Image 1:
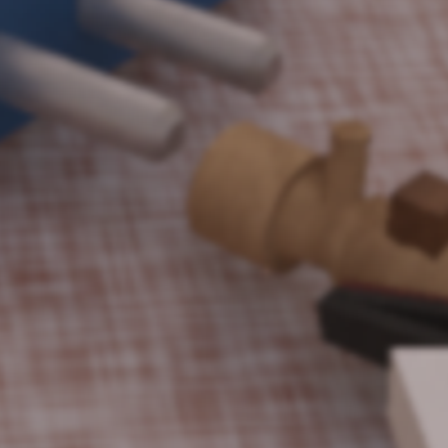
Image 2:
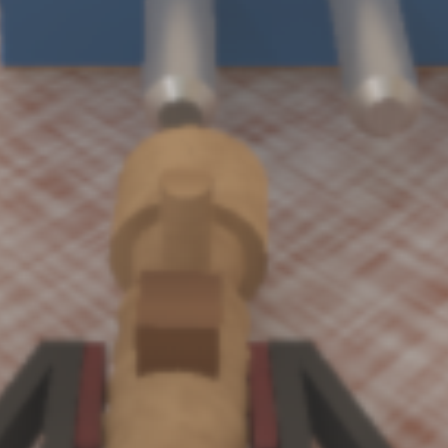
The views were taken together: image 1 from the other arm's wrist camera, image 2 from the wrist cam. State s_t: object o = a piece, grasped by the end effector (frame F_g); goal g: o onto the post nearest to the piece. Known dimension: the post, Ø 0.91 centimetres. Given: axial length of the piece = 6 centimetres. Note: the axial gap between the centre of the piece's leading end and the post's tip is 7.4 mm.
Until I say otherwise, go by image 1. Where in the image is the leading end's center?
x=224, y=179
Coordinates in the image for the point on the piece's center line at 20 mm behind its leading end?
x=343, y=234
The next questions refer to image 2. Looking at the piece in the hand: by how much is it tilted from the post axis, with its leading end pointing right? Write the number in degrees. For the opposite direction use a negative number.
+3
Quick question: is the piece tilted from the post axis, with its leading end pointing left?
no
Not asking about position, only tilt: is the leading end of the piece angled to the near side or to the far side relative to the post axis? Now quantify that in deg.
0°
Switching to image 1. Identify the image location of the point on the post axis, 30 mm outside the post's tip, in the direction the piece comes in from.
x=362, y=213
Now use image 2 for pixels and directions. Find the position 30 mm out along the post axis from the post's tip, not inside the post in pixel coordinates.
x=180, y=288
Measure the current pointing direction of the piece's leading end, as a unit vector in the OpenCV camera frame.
[0.05, -0.53, 0.85]
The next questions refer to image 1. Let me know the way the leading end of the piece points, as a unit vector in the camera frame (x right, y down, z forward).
[-0.76, -0.38, 0.53]
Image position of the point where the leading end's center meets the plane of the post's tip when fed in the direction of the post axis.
x=180, y=161
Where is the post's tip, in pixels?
x=176, y=137
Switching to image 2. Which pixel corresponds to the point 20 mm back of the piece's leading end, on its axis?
x=185, y=304
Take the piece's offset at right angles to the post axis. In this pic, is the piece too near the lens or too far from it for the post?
Too far
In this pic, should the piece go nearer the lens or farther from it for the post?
Nearer
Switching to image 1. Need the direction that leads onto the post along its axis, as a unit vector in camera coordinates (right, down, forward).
[-0.79, -0.35, 0.50]
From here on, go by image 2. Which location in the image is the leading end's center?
x=193, y=186
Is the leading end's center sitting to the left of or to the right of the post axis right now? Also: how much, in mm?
right, 1.5 mm
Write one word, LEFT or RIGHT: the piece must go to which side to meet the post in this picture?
LEFT
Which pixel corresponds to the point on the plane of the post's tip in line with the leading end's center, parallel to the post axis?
x=192, y=148
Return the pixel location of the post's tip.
x=180, y=116
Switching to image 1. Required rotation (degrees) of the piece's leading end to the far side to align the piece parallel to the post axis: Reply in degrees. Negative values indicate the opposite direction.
-2
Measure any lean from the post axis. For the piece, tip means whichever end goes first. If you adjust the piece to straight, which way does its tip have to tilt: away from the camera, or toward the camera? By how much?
Toward the camera, 2 degrees
